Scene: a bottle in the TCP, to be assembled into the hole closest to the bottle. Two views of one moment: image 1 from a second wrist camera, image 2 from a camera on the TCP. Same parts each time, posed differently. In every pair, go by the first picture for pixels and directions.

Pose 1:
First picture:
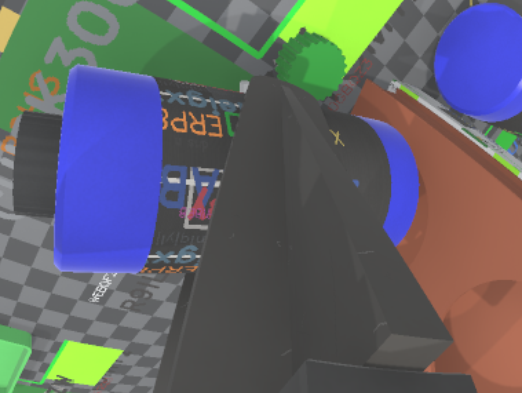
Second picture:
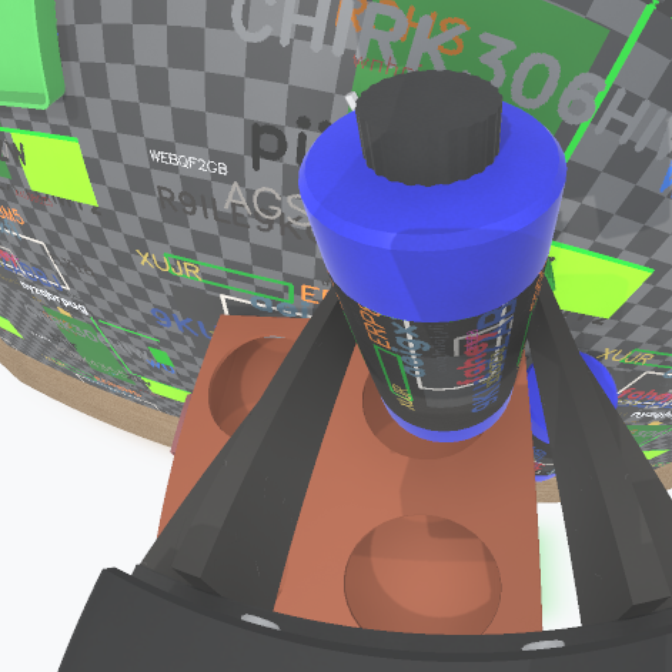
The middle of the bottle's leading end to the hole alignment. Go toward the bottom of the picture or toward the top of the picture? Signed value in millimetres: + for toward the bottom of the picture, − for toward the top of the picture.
10
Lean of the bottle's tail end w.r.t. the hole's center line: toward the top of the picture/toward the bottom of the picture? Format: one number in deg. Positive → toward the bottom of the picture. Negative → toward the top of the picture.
1
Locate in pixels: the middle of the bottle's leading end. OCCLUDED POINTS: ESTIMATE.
(366, 189)
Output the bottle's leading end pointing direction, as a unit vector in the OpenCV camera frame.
[0.85, 0.11, 0.52]

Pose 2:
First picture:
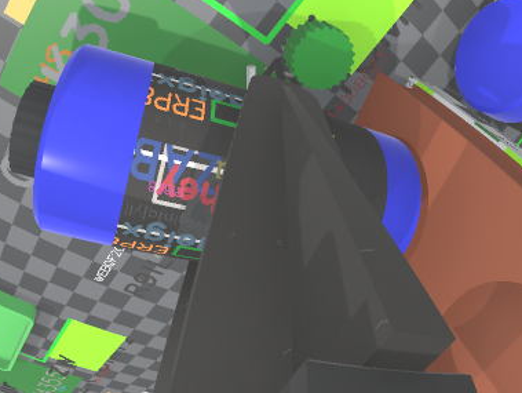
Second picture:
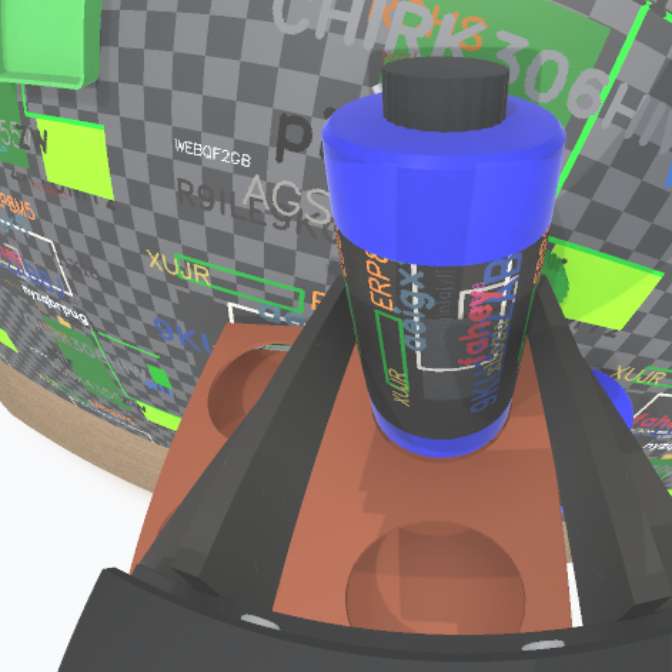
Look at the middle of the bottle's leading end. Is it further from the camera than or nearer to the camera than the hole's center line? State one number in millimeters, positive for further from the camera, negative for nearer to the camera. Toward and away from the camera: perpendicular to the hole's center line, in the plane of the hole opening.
0
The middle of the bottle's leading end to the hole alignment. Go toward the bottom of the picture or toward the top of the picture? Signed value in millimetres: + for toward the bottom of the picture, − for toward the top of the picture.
0
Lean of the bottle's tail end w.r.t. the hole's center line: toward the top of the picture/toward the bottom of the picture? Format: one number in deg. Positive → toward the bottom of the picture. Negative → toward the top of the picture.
-2
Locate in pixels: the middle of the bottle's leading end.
(371, 207)
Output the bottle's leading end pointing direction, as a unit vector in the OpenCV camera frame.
[0.90, 0.24, 0.37]

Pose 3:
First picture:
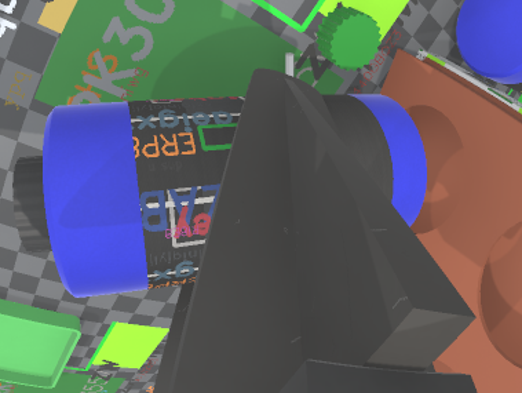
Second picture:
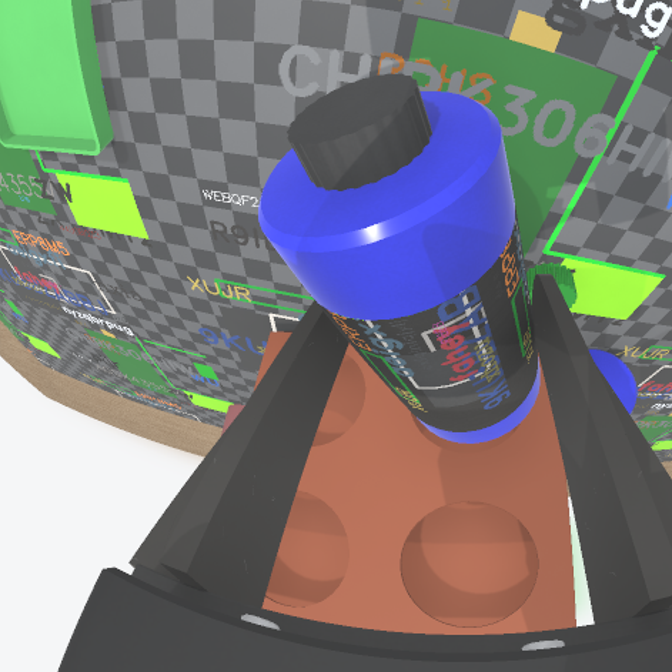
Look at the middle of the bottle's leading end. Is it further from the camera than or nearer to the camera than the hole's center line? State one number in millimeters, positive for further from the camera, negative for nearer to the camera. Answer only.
-7
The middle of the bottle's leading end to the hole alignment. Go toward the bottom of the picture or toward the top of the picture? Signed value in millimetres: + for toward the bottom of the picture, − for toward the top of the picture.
1
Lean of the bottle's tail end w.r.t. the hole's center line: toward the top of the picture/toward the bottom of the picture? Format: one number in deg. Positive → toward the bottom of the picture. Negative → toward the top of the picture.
7
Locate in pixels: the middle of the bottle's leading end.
(378, 166)
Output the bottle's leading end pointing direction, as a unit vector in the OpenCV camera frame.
[0.91, -0.07, 0.40]

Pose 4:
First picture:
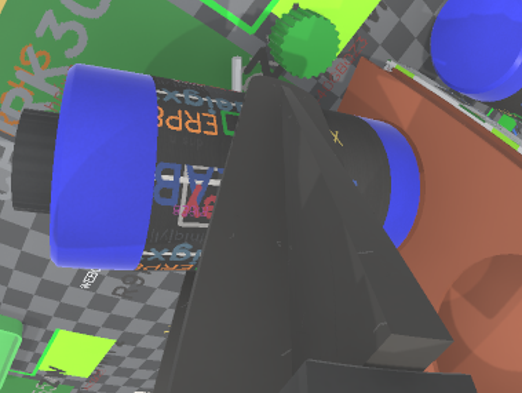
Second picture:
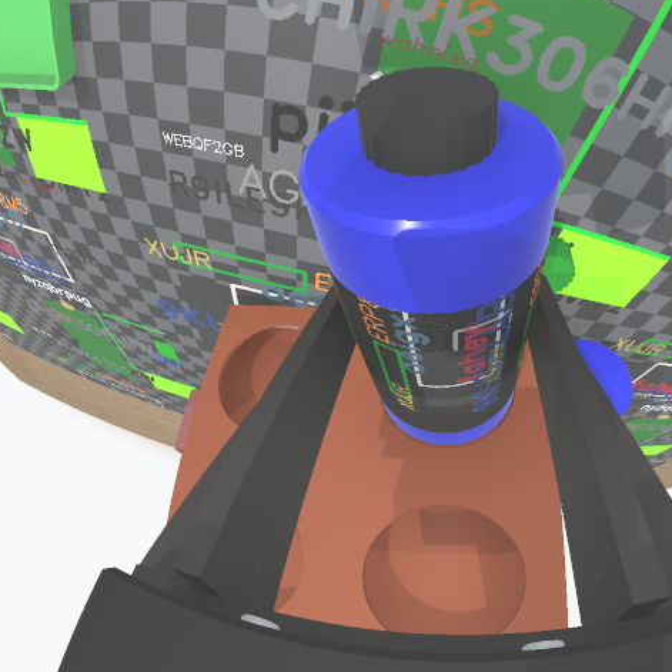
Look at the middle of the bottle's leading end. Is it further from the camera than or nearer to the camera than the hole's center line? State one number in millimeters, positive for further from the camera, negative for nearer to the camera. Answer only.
0
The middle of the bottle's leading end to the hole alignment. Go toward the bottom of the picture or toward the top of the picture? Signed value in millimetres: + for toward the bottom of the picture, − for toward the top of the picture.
0
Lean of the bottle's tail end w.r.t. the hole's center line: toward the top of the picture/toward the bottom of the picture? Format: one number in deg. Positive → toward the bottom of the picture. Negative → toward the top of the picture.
0
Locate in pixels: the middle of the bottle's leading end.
(368, 190)
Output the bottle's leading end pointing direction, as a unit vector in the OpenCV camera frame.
[0.86, 0.12, 0.49]

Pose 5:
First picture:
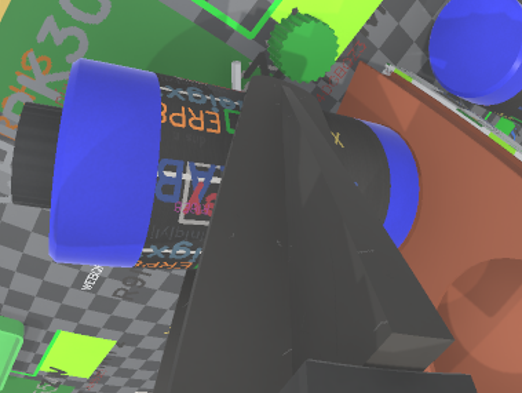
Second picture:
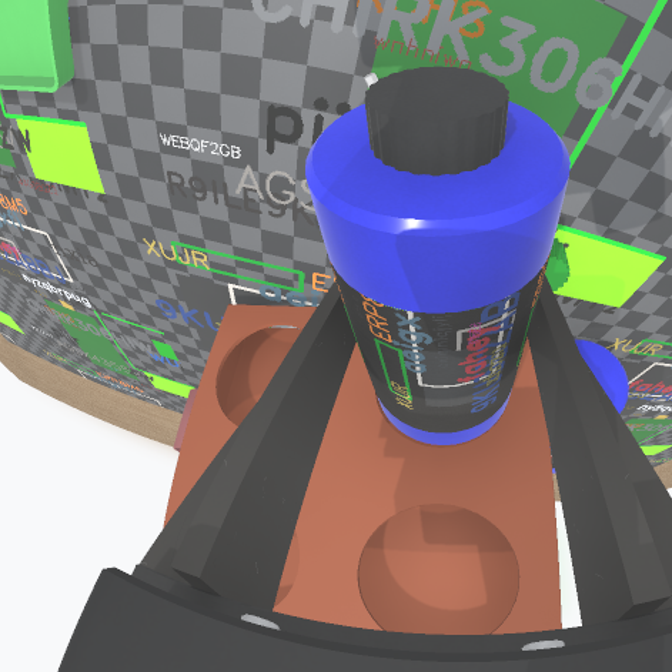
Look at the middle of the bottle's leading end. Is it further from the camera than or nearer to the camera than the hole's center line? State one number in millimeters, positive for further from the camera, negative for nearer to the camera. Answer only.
-1
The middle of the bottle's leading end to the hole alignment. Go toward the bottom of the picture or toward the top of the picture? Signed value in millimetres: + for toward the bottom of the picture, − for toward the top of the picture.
0
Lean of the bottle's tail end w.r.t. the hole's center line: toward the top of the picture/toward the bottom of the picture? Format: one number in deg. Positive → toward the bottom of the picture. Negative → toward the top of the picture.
-1
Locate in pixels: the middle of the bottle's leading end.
(366, 193)
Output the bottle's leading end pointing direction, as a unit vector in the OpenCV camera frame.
[0.85, 0.14, 0.50]
